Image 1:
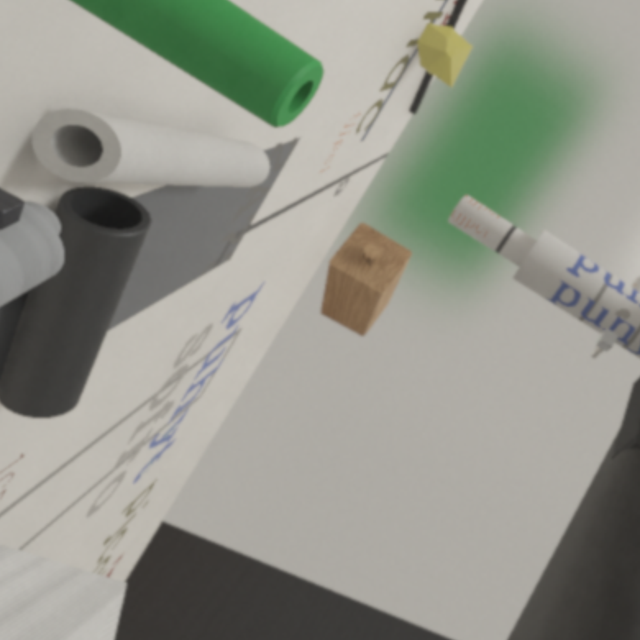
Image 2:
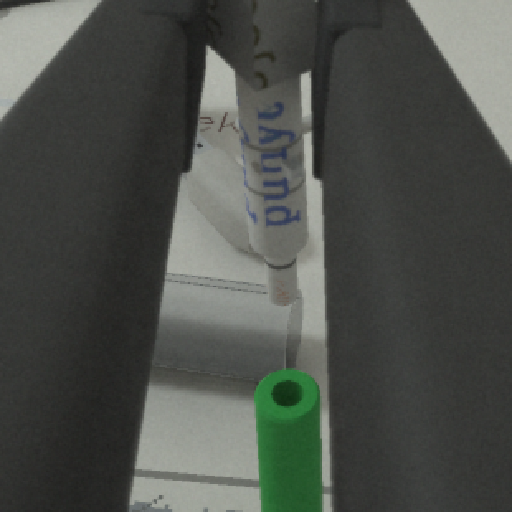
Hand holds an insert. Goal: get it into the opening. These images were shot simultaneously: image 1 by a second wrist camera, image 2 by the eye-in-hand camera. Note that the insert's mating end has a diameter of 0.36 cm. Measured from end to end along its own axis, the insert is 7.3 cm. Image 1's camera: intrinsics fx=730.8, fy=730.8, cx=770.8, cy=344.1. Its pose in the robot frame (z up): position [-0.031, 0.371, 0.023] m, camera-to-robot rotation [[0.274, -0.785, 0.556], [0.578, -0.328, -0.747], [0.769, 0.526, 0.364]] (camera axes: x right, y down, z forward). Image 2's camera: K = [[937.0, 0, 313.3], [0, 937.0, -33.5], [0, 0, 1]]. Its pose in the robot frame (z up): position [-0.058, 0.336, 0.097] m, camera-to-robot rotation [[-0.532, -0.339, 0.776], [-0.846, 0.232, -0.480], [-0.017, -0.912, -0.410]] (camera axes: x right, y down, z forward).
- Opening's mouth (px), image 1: (300, 96)
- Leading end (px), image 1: (457, 208)
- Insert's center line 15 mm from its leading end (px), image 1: (575, 284)
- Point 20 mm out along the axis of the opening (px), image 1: (477, 210)
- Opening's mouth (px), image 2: (287, 393)
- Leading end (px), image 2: (283, 294)
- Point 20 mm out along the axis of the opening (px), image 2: (282, 270)
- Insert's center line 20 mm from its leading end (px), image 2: (273, 157)
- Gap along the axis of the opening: 18.2 mm
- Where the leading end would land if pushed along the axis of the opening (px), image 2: (287, 406)
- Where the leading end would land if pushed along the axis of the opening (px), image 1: (290, 101)

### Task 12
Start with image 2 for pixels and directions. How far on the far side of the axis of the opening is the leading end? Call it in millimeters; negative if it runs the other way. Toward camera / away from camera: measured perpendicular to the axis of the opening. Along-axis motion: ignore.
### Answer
-2.1

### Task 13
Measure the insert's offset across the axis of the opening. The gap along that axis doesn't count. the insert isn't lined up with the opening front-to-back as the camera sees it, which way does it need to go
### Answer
back, away from the camera

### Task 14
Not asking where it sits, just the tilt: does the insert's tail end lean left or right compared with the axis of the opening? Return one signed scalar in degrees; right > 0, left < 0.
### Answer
-1

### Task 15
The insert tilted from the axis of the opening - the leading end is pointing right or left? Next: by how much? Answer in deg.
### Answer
1 degree right

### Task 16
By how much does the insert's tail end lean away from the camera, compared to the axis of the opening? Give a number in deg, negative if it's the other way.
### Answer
-3
